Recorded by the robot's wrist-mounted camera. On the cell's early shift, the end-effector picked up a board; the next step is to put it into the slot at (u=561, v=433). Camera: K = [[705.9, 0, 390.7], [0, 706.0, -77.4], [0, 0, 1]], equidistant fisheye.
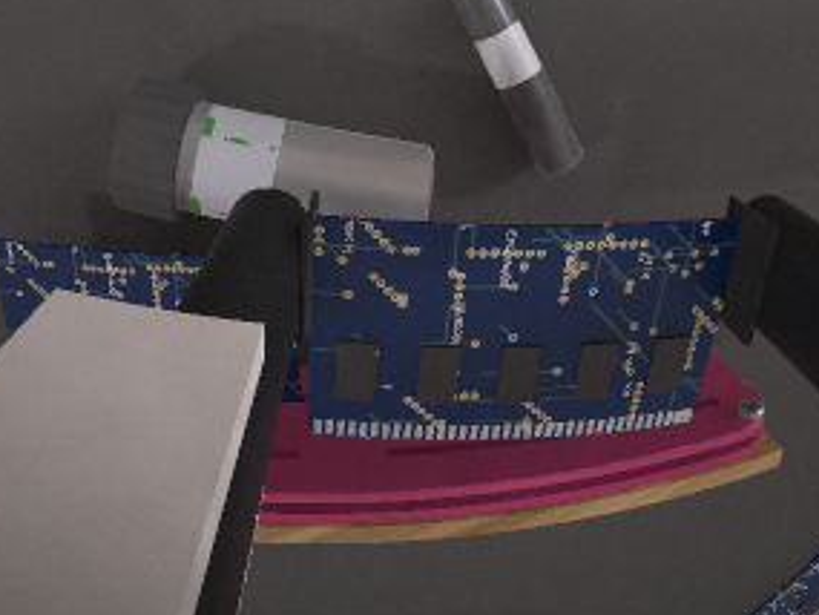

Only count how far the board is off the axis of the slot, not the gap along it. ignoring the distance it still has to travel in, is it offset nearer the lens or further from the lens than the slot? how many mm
nearer the lens, 19.1 mm
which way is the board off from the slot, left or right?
left
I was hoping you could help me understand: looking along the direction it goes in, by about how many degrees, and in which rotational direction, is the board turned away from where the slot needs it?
2° clockwise
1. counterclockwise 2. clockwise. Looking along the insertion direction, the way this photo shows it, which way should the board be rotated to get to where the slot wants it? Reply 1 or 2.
1
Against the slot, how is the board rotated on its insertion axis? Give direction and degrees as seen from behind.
Clockwise 2°
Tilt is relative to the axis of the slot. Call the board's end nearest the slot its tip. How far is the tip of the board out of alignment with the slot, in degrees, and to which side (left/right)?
6 degrees, left
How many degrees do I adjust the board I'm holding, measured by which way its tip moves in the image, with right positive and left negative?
6°
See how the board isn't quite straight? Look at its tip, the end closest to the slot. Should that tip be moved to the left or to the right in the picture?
Right
